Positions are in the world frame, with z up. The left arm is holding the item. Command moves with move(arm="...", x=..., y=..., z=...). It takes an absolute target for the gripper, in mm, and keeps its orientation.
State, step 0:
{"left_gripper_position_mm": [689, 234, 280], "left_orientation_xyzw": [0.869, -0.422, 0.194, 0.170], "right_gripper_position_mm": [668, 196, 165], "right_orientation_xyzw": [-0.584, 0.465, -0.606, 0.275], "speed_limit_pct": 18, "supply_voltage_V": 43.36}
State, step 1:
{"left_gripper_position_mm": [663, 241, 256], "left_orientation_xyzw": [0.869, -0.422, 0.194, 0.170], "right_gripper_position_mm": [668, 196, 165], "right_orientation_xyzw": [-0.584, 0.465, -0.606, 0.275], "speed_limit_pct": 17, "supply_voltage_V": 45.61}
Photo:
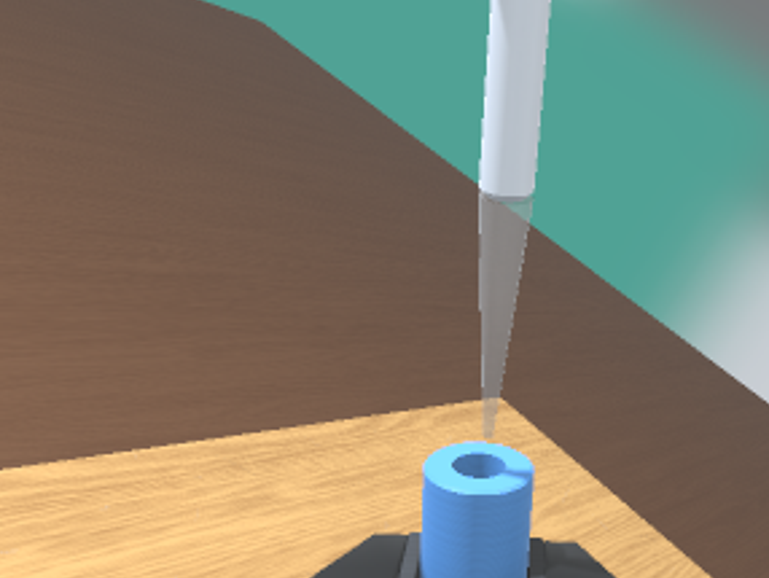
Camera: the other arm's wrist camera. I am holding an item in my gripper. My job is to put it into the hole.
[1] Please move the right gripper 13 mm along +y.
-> move(arm="right", x=668, y=209, z=165)
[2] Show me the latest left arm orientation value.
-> [0.869, -0.422, 0.194, 0.170]
